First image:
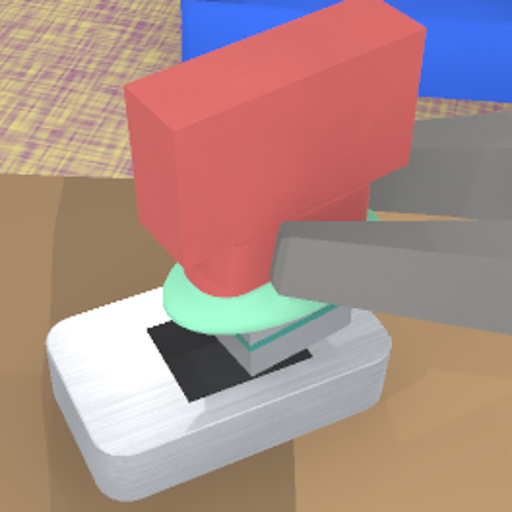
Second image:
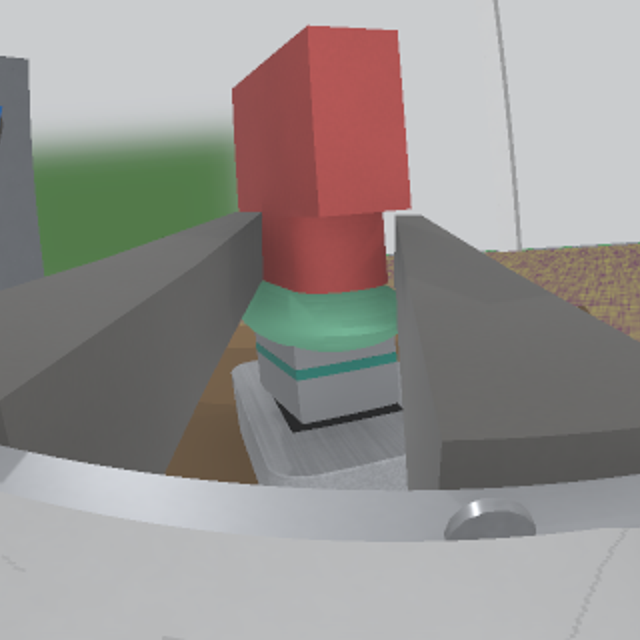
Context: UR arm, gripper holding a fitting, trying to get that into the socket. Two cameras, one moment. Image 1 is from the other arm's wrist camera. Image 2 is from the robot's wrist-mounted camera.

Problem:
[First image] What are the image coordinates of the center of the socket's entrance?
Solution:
(228, 342)
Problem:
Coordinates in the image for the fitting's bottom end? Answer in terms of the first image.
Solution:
(274, 325)
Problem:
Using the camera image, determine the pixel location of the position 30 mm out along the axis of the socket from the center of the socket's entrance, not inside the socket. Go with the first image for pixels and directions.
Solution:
(231, 253)
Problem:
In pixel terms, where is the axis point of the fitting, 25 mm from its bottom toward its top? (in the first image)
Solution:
(275, 249)
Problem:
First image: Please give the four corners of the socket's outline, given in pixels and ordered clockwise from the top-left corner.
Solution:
(145, 328), (263, 288), (313, 357), (189, 403)
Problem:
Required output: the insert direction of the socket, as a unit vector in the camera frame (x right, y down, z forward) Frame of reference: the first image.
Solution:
[-0.01, 0.68, 0.73]
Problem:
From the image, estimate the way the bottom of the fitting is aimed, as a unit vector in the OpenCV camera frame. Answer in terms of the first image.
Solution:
[0.04, 0.69, 0.72]
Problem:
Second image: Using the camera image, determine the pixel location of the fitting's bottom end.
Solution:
(325, 396)
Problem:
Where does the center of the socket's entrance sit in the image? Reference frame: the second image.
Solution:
(330, 397)
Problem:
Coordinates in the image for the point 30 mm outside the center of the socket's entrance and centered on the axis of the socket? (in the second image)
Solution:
(316, 279)
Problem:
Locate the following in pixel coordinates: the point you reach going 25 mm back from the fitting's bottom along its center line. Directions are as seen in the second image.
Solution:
(315, 288)
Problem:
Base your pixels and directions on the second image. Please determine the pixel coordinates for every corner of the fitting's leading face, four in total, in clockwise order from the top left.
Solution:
(264, 388), (343, 374), (395, 403), (303, 424)
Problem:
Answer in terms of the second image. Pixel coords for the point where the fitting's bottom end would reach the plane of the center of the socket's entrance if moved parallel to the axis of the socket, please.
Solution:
(328, 415)
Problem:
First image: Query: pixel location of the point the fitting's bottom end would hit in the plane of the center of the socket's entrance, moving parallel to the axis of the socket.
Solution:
(273, 338)
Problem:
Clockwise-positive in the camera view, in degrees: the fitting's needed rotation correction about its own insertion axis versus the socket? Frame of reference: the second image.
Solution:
7°
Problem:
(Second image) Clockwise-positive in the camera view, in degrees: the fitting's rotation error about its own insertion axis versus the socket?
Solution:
-7°
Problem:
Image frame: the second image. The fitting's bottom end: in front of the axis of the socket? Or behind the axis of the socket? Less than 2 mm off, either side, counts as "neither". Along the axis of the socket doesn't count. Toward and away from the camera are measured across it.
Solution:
in front
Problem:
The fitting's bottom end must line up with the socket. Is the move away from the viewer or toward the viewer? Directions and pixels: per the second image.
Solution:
away
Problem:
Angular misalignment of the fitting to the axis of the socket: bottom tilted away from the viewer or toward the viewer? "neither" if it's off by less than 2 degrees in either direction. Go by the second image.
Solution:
toward
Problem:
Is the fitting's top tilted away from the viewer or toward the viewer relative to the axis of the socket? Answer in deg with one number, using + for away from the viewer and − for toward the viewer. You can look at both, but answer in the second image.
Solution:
3
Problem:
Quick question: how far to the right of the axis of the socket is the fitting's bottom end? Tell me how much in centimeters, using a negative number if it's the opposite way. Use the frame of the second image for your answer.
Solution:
-0.10
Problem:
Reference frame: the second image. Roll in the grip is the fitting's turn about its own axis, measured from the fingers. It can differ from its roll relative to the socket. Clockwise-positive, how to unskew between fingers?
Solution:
+26°
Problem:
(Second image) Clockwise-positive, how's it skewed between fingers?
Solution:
-26°
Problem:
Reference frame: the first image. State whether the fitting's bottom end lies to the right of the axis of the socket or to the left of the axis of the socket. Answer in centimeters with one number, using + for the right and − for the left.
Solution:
1.11
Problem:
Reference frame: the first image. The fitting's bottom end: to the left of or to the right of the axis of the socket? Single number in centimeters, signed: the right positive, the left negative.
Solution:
1.11
